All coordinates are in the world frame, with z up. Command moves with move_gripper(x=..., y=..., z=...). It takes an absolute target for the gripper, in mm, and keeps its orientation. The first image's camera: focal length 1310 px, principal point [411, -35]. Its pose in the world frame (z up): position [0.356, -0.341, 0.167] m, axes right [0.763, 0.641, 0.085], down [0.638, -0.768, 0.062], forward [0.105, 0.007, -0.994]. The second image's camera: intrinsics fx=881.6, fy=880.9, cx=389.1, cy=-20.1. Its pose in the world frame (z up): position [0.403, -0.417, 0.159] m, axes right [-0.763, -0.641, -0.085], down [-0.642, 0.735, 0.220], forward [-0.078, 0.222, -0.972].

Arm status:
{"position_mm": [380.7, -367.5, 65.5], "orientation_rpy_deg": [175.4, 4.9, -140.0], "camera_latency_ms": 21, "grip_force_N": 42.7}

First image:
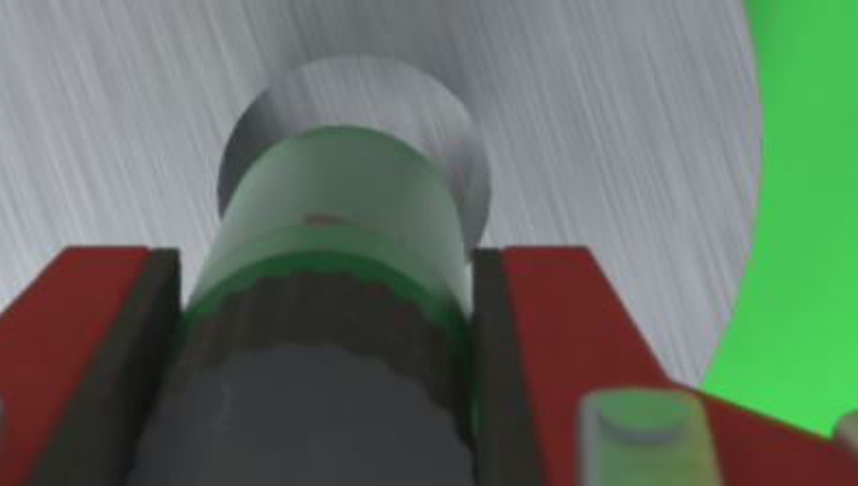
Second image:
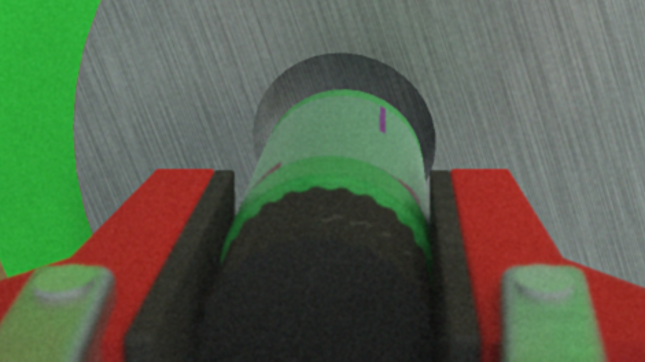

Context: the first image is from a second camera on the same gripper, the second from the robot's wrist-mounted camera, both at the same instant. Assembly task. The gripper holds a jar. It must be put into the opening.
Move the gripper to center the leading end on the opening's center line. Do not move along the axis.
move_gripper(x=381.0, y=-365.4, z=65.5)
